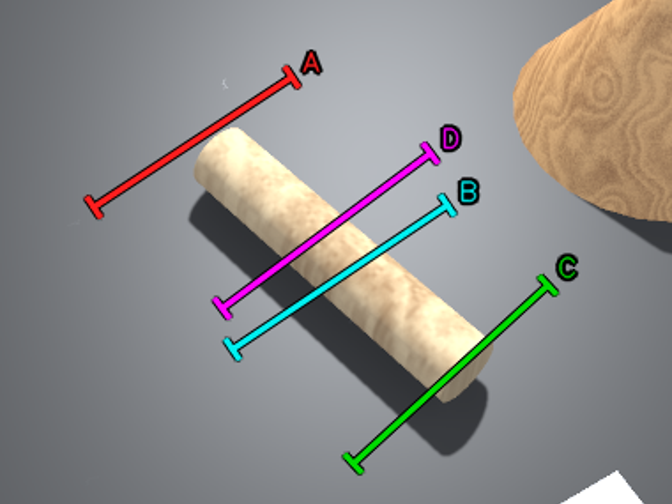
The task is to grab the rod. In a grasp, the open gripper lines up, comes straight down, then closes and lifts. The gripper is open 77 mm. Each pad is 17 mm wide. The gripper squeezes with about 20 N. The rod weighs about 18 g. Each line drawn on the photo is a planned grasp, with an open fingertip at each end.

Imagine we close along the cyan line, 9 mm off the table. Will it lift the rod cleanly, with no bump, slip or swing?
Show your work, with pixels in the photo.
Open fingertips: (232, 349) and (447, 205)
Way in: clear.
The fingers overlap it by 11 mm from their tips.
Width at the pads: 20 mm
Once gripped, the pads press on it head-on.
Weight: about 18 g
Center of mass: (335, 257), 6 mm horizontally from the middle of where it's gripped
The pads can hold that.
Answer: Yes.
